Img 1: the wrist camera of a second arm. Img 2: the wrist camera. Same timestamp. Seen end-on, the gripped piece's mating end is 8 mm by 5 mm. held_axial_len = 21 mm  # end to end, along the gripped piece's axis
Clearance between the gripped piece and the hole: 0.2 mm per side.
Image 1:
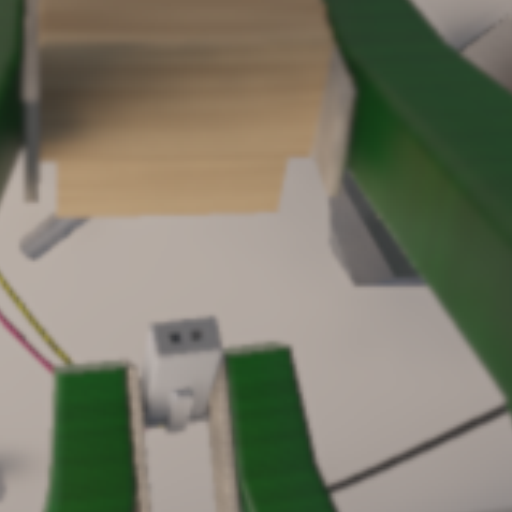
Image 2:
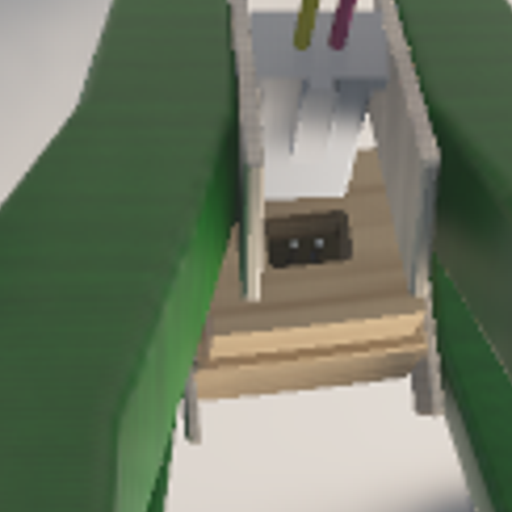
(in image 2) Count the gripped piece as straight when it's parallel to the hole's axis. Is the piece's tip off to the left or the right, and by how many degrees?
The right, 2°

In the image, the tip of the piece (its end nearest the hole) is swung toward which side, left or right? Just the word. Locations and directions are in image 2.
right

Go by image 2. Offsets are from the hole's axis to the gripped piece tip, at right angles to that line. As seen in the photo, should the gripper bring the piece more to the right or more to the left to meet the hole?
It should bring it more to the right.

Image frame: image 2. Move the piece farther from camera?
Yes

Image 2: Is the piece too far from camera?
No

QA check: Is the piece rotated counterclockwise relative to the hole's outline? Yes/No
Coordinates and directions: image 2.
No

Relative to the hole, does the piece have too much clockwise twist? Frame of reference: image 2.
Yes.

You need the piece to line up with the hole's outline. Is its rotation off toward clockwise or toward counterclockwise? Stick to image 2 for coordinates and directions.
It's off toward clockwise.

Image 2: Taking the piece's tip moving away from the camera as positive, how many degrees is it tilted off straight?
-5°
